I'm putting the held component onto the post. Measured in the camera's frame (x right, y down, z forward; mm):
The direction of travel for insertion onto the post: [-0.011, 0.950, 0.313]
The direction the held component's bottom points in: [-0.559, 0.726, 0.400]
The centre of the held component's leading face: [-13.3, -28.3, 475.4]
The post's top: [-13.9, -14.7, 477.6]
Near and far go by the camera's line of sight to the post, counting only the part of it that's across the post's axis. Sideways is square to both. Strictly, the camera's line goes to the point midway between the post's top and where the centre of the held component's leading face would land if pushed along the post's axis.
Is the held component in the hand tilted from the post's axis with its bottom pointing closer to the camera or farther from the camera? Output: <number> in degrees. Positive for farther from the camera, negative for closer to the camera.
12
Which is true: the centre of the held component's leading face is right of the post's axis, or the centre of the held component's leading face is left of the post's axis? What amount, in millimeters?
0.4 mm right
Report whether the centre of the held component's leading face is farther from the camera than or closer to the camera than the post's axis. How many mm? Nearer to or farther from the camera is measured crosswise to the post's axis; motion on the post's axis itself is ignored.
2.2 mm farther
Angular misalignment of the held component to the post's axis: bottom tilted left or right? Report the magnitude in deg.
33° left
